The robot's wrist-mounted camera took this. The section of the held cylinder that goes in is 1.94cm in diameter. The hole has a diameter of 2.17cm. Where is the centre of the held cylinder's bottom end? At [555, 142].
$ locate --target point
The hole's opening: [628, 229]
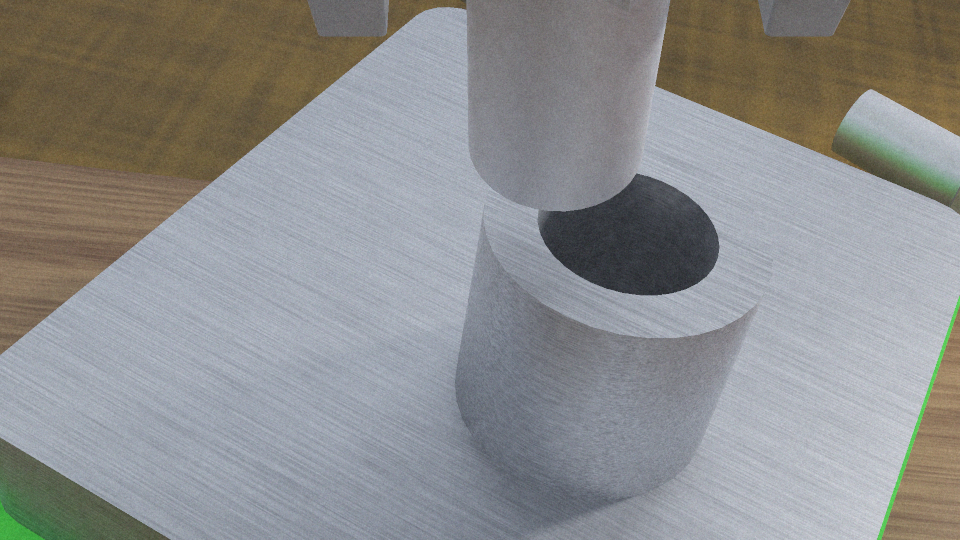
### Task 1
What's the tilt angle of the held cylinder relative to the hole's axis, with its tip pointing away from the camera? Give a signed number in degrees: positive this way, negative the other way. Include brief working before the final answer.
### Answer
If it were straight, the held cylinder would be seen about 53° from end-on
It's seen about 42° from end-on
Its rear end leans 53 - 42 = 11° closer to the camera, so its tip points farther from the camera
So: +11
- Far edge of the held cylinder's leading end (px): [571, 80]
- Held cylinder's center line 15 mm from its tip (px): [563, 42]
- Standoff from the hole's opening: 10.8 mm
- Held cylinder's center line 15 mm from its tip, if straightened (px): [580, 26]
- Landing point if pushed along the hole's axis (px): [539, 214]
